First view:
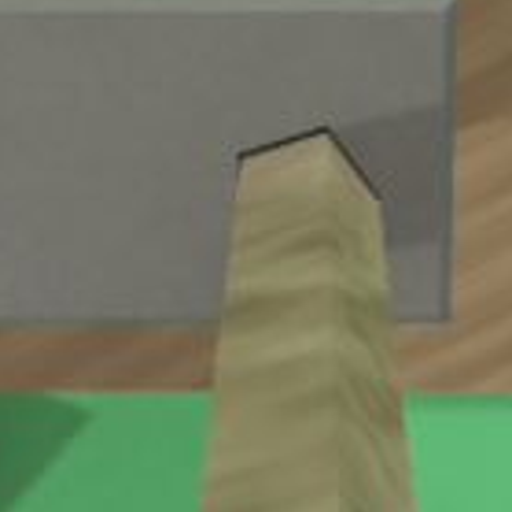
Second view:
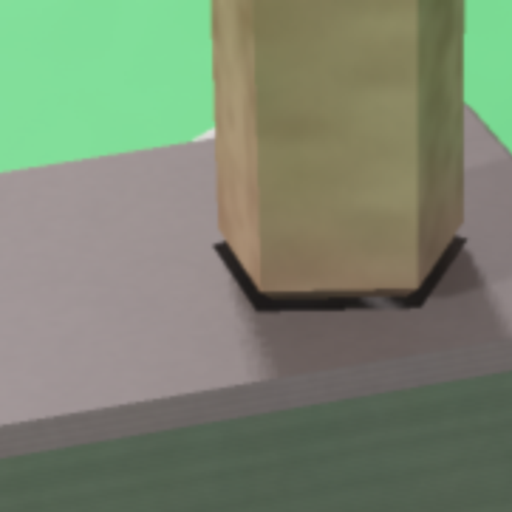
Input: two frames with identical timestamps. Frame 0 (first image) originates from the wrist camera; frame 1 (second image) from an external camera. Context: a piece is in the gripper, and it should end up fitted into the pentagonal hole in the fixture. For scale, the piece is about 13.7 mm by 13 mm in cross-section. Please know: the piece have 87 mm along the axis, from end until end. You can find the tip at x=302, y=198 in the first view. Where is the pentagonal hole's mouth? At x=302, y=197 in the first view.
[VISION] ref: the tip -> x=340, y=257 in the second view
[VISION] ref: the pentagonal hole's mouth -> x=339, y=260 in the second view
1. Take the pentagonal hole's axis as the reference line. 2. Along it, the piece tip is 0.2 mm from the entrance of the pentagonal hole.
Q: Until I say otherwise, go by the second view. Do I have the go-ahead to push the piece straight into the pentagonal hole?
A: Yes. It's lined up and straight, so guide it straight in.
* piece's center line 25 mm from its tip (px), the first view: x=301, y=311
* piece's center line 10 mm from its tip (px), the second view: x=337, y=90
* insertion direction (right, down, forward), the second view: [0.07, 0.83, 0.55]
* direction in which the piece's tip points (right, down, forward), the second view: [0.07, 0.83, 0.55]
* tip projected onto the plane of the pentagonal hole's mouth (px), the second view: x=340, y=260
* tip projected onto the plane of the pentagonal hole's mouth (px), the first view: x=302, y=197
